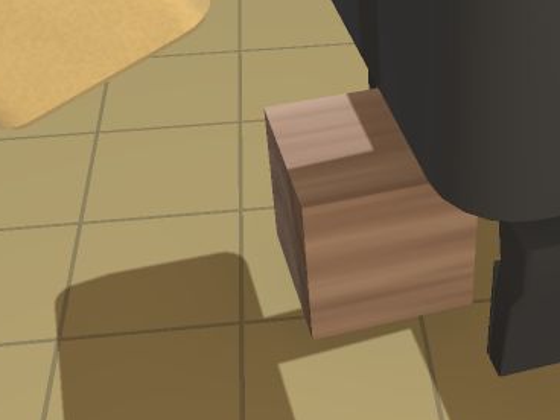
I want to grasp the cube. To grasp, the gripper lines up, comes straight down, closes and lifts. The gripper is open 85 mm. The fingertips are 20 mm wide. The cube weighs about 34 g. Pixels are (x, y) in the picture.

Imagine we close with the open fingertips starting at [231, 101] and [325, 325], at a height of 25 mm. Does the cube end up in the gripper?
Yes.
